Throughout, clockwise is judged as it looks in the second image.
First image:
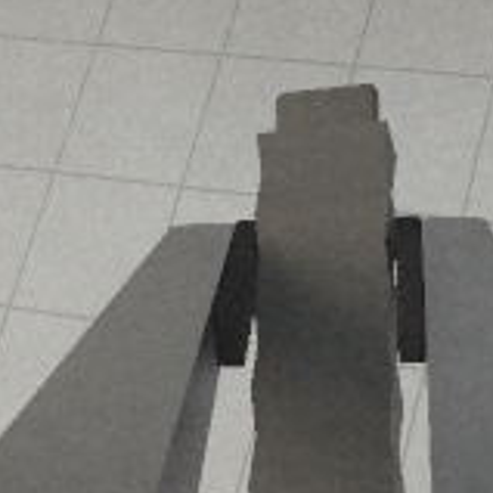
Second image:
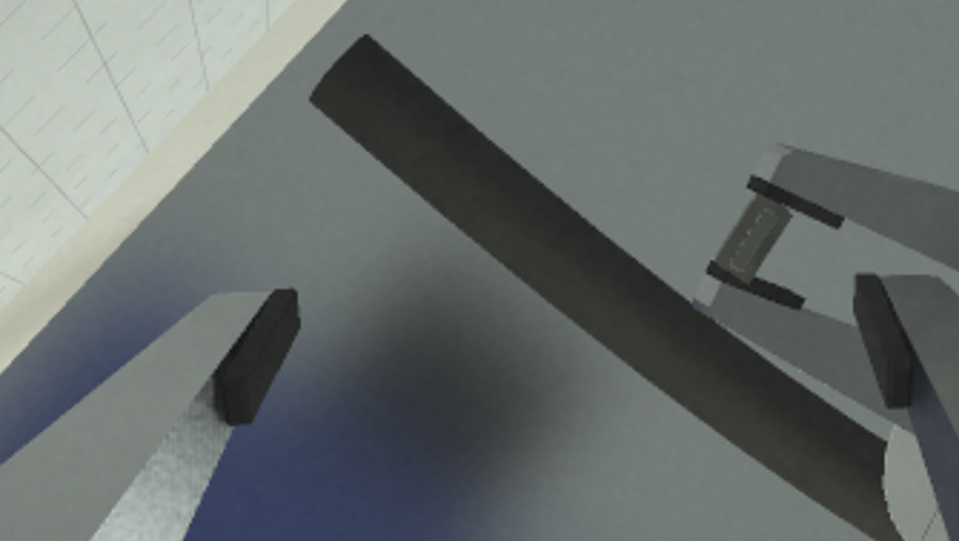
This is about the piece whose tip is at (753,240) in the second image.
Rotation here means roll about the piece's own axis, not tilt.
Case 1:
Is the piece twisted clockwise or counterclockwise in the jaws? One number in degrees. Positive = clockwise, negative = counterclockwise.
7

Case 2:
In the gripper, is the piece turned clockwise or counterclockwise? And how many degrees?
clockwise, 7°
